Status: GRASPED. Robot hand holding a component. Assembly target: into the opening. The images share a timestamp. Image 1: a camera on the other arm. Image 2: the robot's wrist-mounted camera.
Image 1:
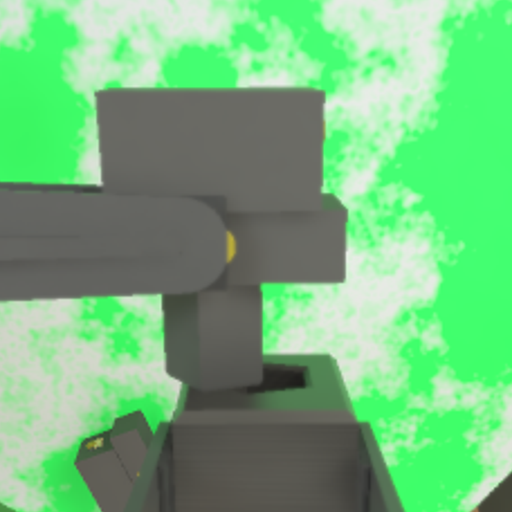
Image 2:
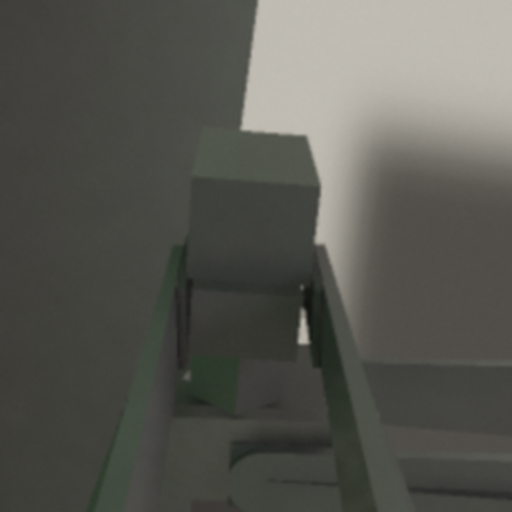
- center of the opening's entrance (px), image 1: (262, 376)
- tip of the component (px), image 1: (218, 374)
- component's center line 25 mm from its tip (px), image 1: (215, 249)
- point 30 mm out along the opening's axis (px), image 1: (262, 224)
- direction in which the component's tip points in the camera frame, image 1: [0.00, 0.91, 0.41]
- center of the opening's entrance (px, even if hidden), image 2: (234, 371)
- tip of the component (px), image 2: (235, 389)
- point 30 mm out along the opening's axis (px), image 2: (238, 248)
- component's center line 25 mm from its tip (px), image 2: (244, 284)
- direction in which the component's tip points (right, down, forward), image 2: [-0.09, 0.93, 0.35]
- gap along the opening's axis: 0.6 mm
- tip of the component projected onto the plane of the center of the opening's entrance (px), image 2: (235, 392)
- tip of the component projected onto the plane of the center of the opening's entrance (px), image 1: (218, 377)
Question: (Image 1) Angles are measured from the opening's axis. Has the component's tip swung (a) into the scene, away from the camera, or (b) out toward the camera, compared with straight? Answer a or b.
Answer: a
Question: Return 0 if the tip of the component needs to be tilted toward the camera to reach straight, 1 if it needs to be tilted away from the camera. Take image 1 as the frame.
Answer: 0
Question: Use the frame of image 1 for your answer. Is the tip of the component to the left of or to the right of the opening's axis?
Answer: left
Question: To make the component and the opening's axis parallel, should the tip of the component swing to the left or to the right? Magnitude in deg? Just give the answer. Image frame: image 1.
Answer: 0°
